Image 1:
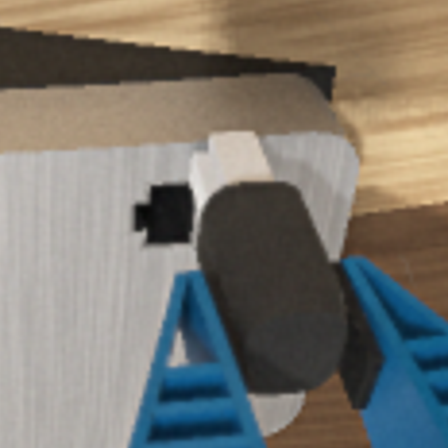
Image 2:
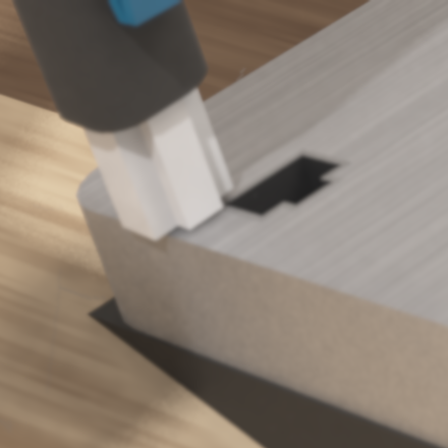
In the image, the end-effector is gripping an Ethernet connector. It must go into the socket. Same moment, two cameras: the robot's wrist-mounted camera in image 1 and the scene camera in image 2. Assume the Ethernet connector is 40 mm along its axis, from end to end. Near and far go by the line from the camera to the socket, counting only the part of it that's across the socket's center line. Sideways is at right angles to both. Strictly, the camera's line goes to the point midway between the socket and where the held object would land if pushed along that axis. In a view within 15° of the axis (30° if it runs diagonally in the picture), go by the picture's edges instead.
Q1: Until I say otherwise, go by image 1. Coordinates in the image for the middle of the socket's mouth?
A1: (171, 214)
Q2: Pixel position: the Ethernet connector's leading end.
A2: (227, 164)
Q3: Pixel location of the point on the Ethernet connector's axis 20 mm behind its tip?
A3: (256, 248)
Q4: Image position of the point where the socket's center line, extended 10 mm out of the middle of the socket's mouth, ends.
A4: (183, 258)
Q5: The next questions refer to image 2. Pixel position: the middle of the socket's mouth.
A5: (282, 185)
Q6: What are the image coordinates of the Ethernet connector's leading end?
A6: (178, 208)
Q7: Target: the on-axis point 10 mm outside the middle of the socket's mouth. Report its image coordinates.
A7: (257, 106)
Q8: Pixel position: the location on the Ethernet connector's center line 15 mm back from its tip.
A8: (135, 95)
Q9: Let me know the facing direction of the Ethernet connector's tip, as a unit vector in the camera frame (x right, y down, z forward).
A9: [0.27, 0.79, 0.56]
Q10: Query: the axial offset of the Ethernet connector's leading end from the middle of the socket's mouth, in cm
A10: 0.05
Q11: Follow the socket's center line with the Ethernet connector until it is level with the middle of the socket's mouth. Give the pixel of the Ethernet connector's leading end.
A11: (180, 212)
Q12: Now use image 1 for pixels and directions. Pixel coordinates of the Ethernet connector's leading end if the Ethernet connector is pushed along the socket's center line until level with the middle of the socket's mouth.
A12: (226, 161)
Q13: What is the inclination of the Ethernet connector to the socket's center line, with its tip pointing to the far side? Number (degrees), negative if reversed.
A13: +3.2
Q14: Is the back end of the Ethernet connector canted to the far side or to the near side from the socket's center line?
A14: Near side
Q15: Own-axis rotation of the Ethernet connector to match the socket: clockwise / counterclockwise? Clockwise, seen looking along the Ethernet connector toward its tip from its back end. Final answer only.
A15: Counterclockwise
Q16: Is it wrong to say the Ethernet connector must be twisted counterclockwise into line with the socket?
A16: No
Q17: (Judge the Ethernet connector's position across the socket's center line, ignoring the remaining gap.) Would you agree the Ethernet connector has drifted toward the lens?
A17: Yes
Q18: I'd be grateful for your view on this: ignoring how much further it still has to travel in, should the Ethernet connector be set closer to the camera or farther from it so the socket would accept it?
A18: farther
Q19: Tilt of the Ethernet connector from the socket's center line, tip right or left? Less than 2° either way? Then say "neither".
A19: neither
